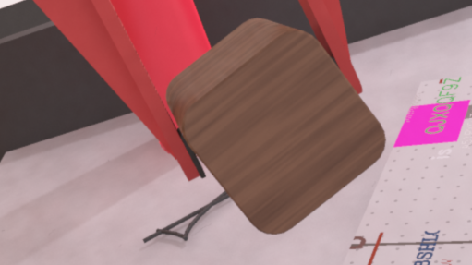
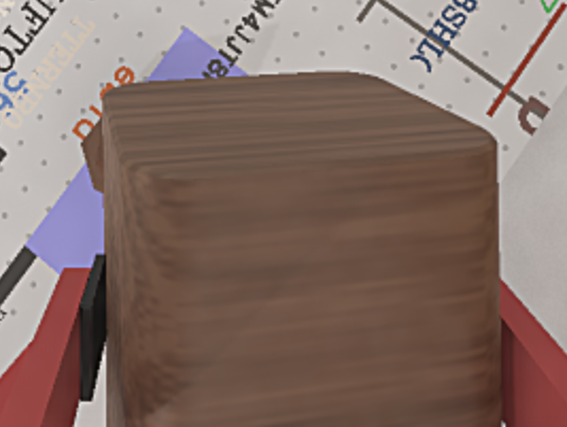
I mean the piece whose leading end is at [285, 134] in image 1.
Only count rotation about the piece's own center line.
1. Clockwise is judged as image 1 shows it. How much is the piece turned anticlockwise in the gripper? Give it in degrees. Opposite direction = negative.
11
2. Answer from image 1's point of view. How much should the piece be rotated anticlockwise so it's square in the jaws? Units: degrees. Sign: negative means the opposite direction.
-11
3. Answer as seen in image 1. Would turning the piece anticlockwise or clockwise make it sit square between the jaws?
clockwise
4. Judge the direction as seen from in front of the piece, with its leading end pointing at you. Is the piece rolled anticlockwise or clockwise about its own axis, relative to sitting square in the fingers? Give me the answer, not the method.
anticlockwise
